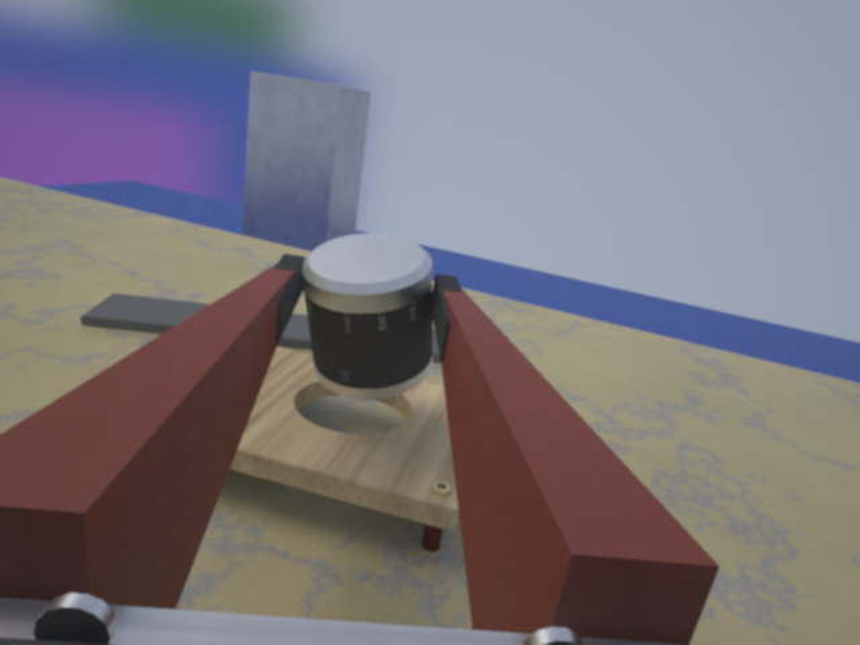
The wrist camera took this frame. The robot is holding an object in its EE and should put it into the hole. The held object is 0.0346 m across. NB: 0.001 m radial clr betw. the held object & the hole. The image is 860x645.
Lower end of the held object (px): (374, 367)
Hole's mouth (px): (354, 404)
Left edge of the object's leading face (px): (322, 368)
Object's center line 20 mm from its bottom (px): (370, 309)
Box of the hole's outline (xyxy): [293, 378, 412, 434]
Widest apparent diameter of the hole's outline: 119 px
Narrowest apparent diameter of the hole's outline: 54 px
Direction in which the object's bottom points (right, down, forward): [0.01, 0.85, 0.53]
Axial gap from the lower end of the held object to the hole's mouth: 14.7 mm
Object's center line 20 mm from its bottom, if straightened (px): (382, 303)
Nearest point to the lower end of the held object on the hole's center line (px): (359, 360)
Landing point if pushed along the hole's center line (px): (368, 411)

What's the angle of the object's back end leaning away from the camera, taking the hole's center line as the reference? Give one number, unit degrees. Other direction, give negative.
-13

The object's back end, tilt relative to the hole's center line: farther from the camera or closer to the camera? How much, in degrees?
13 deg closer

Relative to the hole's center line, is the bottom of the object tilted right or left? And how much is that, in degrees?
9 deg right

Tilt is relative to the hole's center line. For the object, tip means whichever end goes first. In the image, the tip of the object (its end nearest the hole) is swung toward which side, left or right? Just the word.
right

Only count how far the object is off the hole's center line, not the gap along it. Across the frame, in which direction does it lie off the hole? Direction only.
right

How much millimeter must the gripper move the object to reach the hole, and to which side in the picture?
4.7 mm to the left

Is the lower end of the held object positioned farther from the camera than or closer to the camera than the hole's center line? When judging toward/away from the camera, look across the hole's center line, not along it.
Closer

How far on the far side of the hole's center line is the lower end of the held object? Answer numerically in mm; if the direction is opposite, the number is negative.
-4.0
